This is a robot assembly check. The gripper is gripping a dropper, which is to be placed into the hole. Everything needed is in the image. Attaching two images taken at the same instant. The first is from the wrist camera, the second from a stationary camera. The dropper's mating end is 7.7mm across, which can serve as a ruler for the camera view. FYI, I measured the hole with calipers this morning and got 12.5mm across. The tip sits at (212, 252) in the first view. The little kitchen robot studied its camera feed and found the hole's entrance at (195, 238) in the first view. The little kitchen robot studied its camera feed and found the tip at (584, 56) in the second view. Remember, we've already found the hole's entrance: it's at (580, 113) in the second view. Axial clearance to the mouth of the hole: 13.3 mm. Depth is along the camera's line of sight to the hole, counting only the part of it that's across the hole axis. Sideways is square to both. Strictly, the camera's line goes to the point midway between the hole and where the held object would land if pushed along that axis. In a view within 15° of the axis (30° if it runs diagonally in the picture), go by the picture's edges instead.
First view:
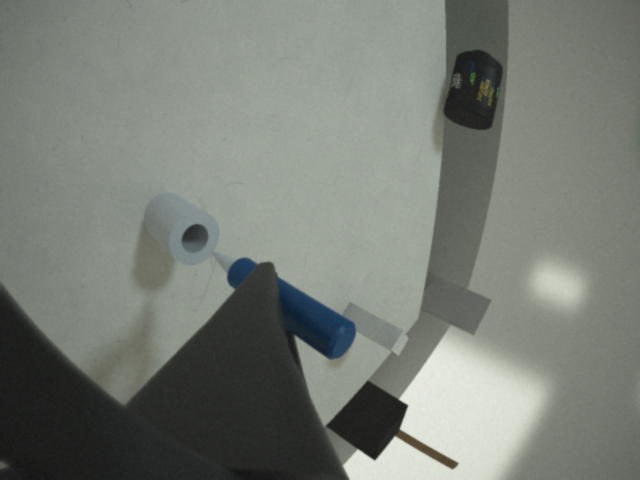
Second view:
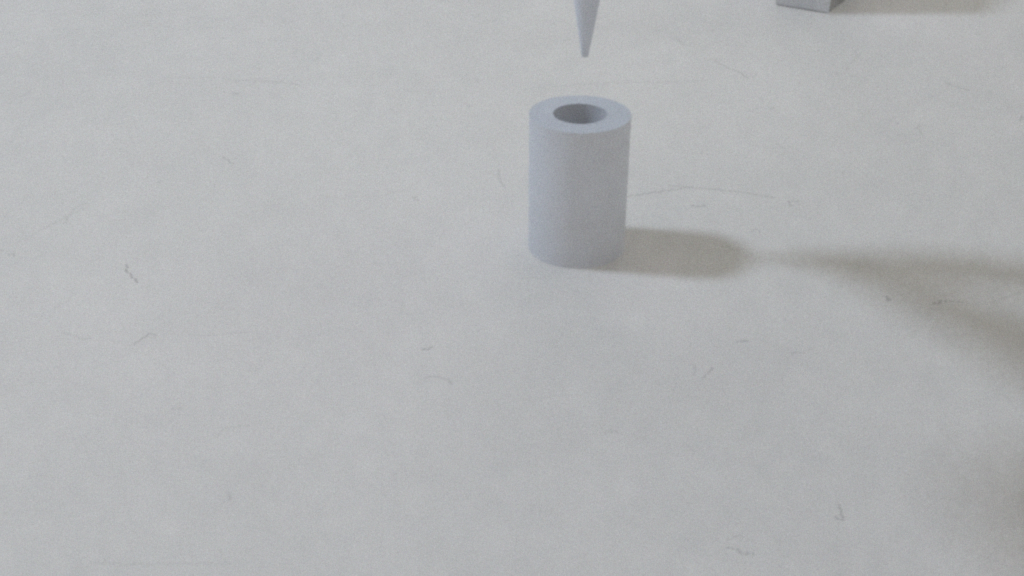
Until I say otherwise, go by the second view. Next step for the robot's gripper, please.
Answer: It's lined up and straight, so guide it straight in.
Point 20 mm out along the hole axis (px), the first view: (219, 257)
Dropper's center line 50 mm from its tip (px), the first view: (306, 318)
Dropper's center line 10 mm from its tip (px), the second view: (586, 12)
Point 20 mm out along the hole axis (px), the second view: (582, 28)
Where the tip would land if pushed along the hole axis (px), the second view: (583, 112)
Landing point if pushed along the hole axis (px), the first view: (196, 240)
